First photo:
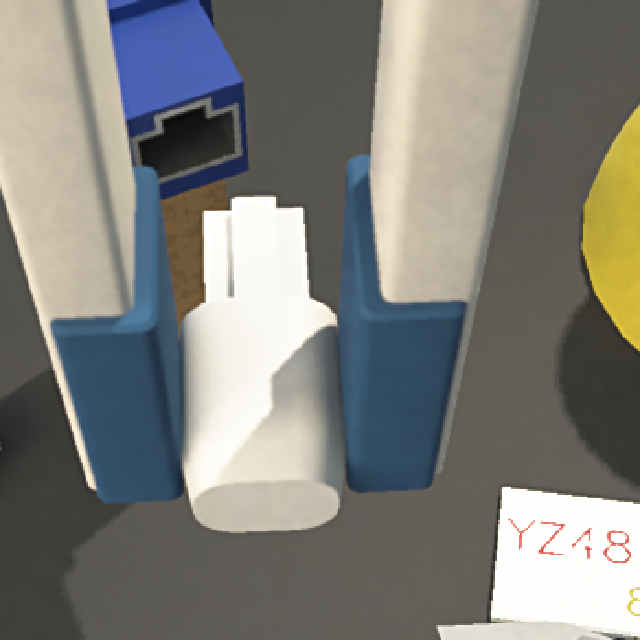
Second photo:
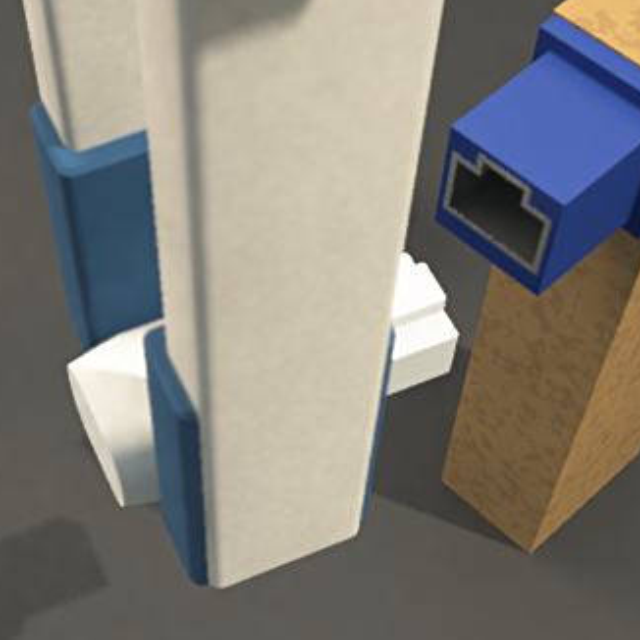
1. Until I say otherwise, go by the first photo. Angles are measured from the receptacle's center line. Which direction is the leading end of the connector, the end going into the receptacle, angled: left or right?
right

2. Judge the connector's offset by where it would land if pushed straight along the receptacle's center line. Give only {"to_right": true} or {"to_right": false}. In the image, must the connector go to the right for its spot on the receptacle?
{"to_right": false}

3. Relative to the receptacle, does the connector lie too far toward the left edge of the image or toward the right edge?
It lies too far toward the right edge.

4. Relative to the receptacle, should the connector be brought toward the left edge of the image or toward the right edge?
It should be brought toward the left edge.

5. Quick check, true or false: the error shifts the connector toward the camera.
False

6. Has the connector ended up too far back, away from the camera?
Yes

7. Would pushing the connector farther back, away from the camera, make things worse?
Yes
